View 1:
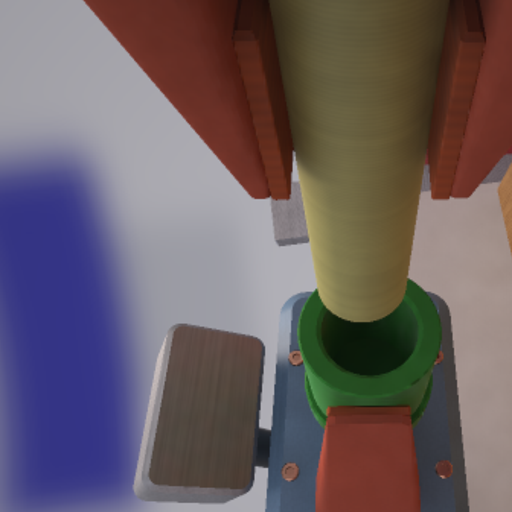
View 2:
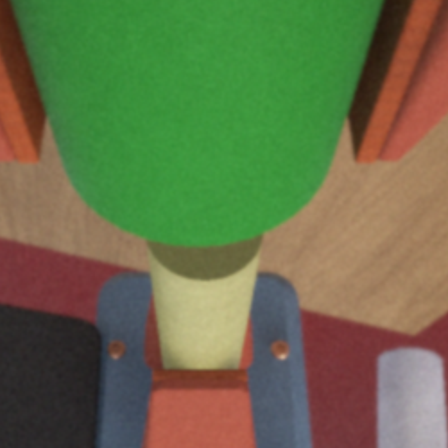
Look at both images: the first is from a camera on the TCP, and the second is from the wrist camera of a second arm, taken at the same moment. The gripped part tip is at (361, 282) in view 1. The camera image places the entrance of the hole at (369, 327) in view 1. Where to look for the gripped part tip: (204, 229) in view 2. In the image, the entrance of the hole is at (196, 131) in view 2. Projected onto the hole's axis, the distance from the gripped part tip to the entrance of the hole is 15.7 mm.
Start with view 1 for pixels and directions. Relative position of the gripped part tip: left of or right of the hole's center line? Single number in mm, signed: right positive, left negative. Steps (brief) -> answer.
Tip at (361, 282), hole at (369, 327)
Gap along the axis ≈ 15.7 mm
Pushed straight in, it lands at (362, 323)
Its miss has a component of 7.6 px left
Scale that way ≈ 5.19 px/mm
Offset = 7.6 / 5.19 = 1.5 mm
Final answer: -1.5
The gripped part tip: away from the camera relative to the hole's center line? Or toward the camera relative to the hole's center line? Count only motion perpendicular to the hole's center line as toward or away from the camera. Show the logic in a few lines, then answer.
View 1: tip at (361, 282), hole at (369, 327)
View 2: tip at (204, 229), hole at (196, 131)
Let g be the gap along the axis, d the offset away from view 1's camera, and s the offset to the right in view 1
s ≈ -1.5 mm
In view 1 it looks 7.5 mm out along the axis: 0.43 g + 0.9 d + 0.02 s = 7.5
In view 2 it looks 11.7 mm out along the axis: 0.67 g - 0.01 d - 0.74 s = 11.7
Solving: g = 15.8 mm, d = 0.8 mm
Final answer: away
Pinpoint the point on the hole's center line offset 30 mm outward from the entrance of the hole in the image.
(371, 235)
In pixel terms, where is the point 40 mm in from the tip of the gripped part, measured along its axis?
(360, 67)
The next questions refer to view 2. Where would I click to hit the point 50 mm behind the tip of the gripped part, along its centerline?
(200, 367)
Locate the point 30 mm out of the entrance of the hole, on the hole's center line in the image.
(196, 274)
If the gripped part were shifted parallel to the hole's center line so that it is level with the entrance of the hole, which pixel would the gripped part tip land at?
(206, 143)
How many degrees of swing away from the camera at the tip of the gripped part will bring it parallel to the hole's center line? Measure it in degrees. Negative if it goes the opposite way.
0
